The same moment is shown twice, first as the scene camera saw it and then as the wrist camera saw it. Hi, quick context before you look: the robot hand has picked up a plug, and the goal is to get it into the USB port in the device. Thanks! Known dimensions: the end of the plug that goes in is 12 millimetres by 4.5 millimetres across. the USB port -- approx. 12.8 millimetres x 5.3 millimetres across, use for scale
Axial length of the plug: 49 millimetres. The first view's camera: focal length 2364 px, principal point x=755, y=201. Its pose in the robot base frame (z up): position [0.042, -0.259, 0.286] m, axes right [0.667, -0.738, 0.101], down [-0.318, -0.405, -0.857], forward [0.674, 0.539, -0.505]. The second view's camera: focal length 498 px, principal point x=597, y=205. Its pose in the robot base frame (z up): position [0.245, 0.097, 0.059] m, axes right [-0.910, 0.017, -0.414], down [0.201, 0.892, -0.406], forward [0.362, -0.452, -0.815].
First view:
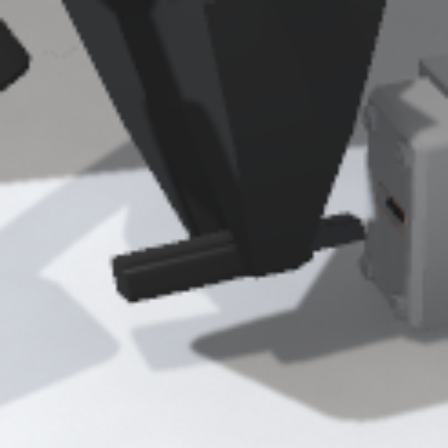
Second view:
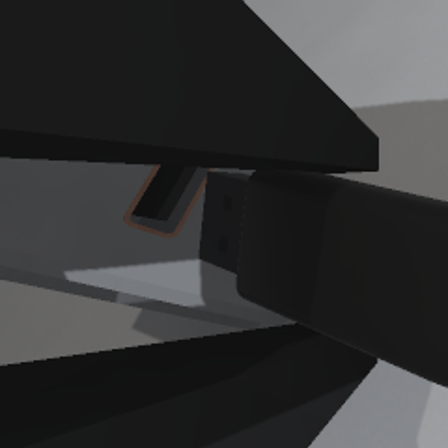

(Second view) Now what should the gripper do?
Tilt the plug's tail end 5.9 degrees toward the top of the picture and 3.2 degrees nearer to the camera, pivoting on its tip. Roll it 23.5 degrees clockwise, as seen from its tail end. Shift the plug 3.3 mm toward the top of the picture and 3.1 mm nearer to the camera. Then slide it straight in.
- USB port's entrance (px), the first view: x=391, y=209
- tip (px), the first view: x=357, y=225
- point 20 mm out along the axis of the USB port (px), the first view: x=300, y=227
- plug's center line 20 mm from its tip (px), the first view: x=263, y=247
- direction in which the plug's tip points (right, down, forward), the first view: [0.90, -0.22, 0.39]
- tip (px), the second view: x=220, y=215
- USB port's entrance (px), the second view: x=175, y=185
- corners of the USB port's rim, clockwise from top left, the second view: x=178, y=135, x=217, y=154, x=172, y=235, x=127, y=220
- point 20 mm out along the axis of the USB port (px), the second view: x=254, y=193
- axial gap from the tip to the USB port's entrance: 6.7 mm
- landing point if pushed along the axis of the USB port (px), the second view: x=196, y=211
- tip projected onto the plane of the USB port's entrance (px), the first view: x=386, y=219
